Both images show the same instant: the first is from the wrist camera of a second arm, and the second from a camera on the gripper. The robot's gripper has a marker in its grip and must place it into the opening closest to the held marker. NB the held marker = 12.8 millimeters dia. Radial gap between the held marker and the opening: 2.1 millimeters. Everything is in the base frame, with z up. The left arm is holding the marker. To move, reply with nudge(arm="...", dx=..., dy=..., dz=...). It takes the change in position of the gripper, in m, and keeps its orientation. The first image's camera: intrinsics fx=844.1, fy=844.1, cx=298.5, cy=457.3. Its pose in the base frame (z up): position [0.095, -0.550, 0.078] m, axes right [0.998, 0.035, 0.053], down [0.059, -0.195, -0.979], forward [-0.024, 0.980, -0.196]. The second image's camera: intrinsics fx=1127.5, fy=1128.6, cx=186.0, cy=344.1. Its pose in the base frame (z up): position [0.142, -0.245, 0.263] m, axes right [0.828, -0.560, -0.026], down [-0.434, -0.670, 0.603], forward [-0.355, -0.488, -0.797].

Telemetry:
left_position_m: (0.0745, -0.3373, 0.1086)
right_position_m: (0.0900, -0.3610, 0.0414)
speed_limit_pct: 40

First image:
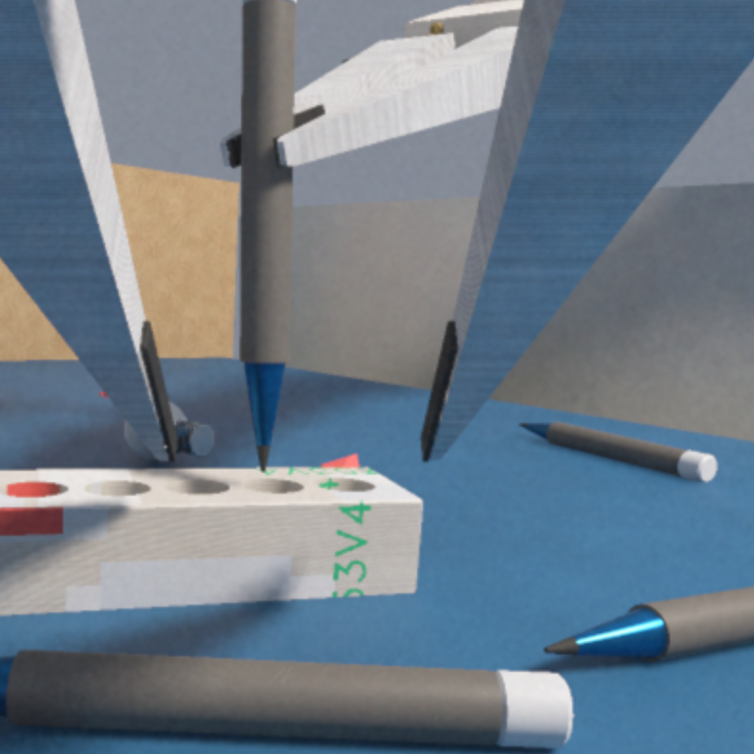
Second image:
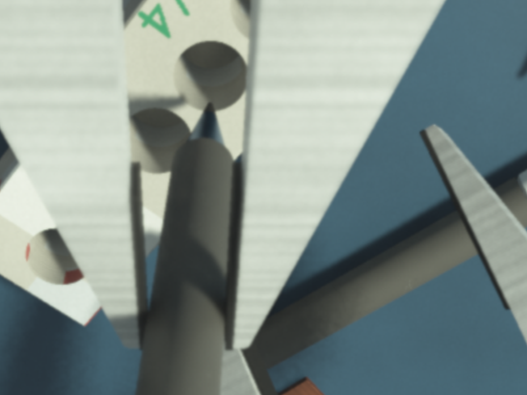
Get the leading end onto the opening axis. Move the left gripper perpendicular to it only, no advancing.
nudge(arm="left", dx=0.0026, dy=0.0038, dz=0.0000)
